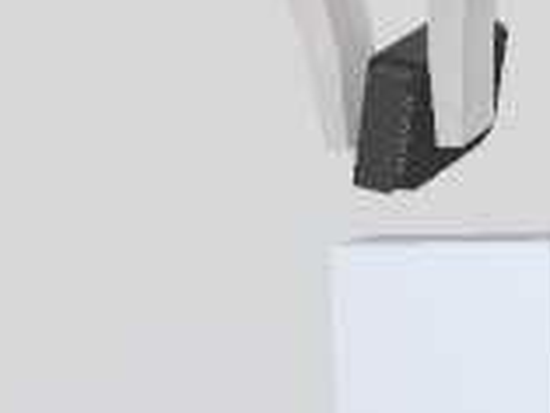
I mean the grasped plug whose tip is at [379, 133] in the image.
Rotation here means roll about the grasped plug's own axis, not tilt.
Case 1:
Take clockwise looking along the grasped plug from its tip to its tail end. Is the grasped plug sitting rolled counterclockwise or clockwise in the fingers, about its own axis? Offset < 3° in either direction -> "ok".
Clockwise

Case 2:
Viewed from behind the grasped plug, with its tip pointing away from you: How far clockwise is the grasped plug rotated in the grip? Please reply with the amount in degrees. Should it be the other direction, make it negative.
-15
